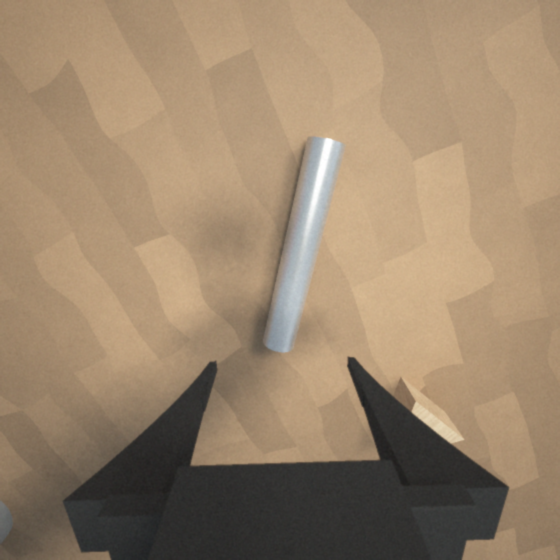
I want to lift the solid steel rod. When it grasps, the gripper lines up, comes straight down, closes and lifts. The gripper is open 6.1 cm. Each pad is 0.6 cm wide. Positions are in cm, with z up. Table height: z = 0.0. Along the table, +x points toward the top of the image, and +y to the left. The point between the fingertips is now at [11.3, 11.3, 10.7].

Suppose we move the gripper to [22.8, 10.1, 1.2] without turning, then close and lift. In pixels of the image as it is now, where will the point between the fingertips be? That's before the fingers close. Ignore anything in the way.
[299, 121]

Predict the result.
The fingers miss it, and close on air.
